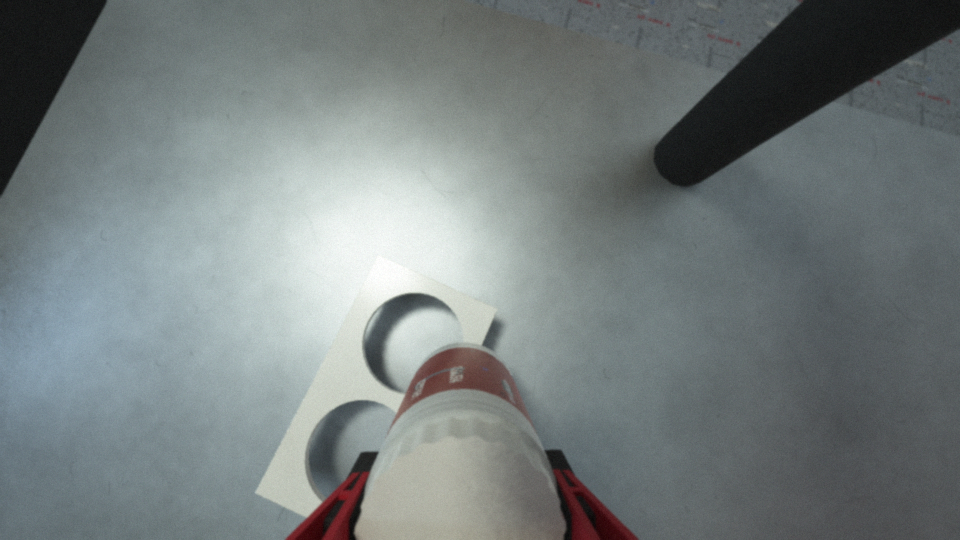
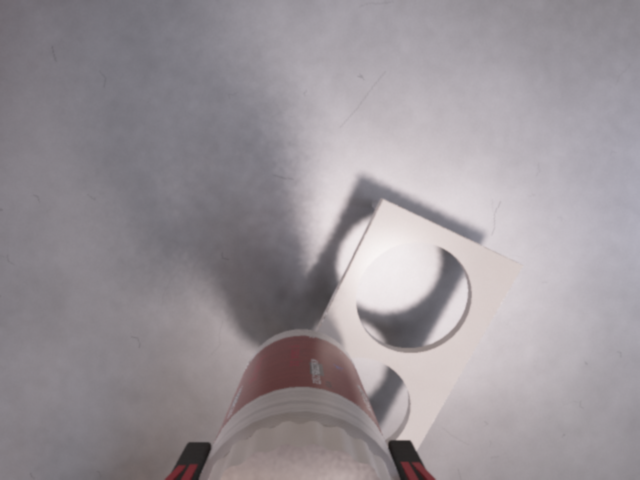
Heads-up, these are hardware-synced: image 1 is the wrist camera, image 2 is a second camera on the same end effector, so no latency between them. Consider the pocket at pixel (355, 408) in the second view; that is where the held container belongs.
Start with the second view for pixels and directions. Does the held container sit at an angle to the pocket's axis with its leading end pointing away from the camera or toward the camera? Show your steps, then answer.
If it were straight, the held container would be seen about 31° from end-on
It's seen about 20° from end-on
Its tail end leans 31 - 20 = 11° toward the camera, so its leading end points away from the camera
Answer: away
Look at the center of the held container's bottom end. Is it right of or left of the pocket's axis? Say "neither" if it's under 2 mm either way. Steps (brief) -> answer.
Leading end at [300, 385], pocket at [355, 408]
Gap along the axis ≈ 21.8 mm
Pushed straight in, it lands at [301, 364]
Its miss has a component of 49.8 px left
Scale that way ≈ 1.81 px/mm
Offset = 49.8 / 1.81 = 27.5 mm
Answer: left
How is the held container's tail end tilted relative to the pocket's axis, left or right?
right
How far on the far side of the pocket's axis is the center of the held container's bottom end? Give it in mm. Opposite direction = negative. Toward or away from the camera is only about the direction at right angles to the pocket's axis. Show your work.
Leading end at [300, 385], pocket at [355, 408]
Gap along the axis ≈ 21.8 mm
Pushed straight in, it lands at [301, 364]
Its miss has a component of 49.8 px toward the camera
Scale that way ≈ 1.64 px/mm
Offset = 49.8 / 1.64 = 30.4 mm
Answer: -30.4
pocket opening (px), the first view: [413, 342]
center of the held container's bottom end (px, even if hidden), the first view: [462, 393]
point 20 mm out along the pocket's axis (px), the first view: [408, 342]
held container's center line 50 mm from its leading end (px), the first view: [462, 433]
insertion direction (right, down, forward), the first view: [-0.05, 0.18, 0.98]
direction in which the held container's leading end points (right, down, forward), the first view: [-0.04, -0.01, 1.00]
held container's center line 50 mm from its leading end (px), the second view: [300, 433]
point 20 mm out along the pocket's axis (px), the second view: [360, 431]
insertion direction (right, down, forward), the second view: [-0.03, -0.21, 0.98]
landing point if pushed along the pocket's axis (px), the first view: [462, 388]
